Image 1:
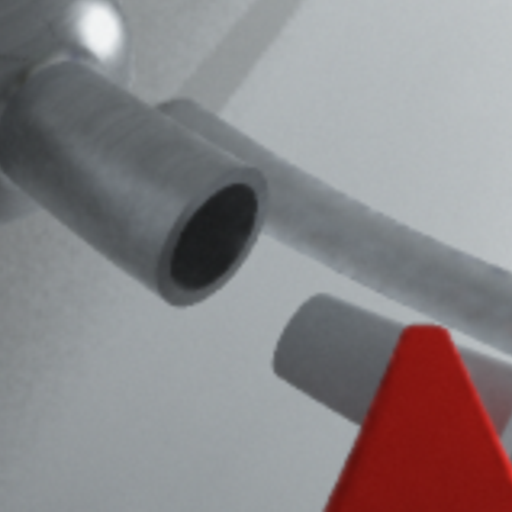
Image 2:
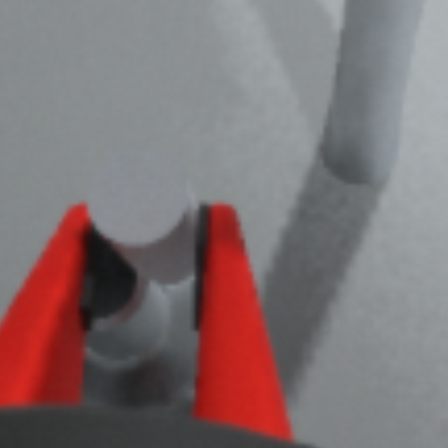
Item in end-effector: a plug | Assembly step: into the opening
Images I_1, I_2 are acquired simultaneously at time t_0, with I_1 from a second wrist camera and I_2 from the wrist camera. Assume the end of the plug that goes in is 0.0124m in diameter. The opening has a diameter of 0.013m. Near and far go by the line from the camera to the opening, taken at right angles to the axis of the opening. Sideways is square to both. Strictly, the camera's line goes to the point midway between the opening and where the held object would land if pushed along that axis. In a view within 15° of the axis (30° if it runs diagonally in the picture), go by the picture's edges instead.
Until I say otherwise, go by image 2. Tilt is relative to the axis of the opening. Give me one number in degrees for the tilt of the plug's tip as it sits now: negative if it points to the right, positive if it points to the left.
-3°
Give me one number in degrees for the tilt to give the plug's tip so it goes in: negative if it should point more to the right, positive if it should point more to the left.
+3°
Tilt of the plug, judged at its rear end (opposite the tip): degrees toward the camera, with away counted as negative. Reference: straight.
-2°
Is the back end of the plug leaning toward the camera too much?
No
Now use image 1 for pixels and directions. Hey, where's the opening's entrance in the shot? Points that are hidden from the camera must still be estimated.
(215, 238)
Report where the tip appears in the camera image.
(304, 335)
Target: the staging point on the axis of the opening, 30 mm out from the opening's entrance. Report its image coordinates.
(489, 385)
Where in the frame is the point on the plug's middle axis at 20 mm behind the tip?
(476, 416)
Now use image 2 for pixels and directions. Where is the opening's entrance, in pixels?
(95, 278)
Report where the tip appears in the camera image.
(168, 248)
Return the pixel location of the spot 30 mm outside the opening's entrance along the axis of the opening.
(56, 221)
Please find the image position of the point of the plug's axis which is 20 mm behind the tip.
(143, 205)
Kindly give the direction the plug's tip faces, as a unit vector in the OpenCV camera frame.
[0.09, 0.33, 0.94]
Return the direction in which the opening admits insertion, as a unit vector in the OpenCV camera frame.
[0.03, 0.32, 0.95]
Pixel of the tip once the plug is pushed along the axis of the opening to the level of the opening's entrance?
(174, 264)
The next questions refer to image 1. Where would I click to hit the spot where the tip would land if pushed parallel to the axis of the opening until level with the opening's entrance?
(237, 295)
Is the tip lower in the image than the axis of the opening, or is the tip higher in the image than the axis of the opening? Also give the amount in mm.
lower, 4 mm
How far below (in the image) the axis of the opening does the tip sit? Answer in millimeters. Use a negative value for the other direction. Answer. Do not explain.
+4
